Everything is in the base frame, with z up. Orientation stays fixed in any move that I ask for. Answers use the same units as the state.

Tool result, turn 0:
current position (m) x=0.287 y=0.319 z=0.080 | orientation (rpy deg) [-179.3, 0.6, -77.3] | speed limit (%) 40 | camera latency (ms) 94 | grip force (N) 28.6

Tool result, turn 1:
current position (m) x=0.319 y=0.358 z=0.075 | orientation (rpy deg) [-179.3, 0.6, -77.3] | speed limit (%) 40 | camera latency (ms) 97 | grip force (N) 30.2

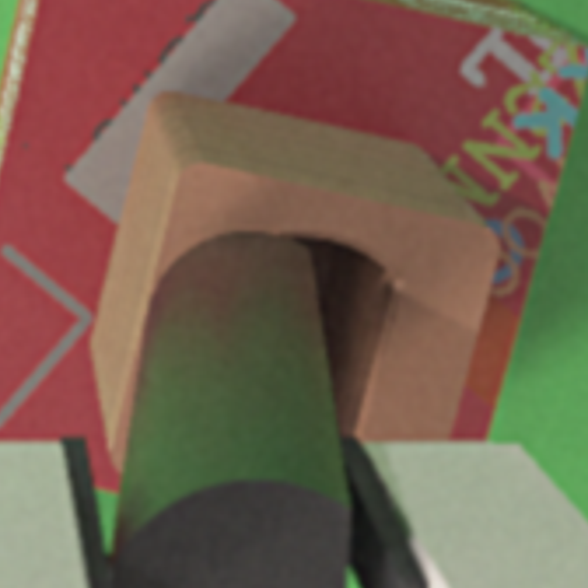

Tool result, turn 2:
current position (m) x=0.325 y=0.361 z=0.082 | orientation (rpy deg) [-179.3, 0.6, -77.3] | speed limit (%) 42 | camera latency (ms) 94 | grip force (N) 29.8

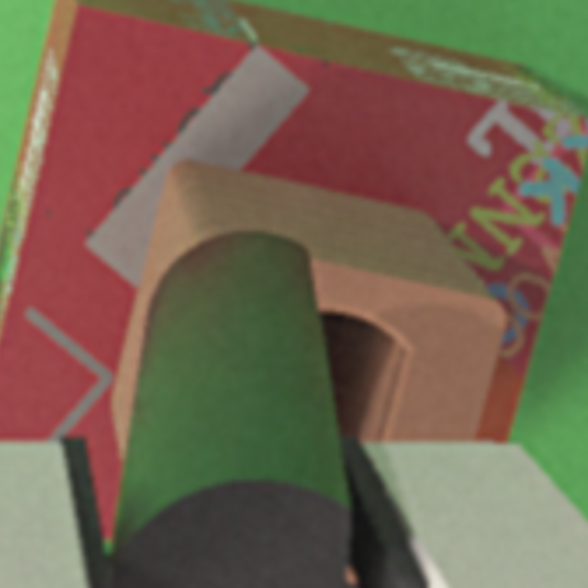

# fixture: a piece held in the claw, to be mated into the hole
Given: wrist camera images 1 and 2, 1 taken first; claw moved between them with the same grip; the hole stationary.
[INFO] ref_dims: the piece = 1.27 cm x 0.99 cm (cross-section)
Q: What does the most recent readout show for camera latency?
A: 94 ms

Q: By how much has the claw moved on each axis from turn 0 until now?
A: x=0.038 y=0.042 z=0.002
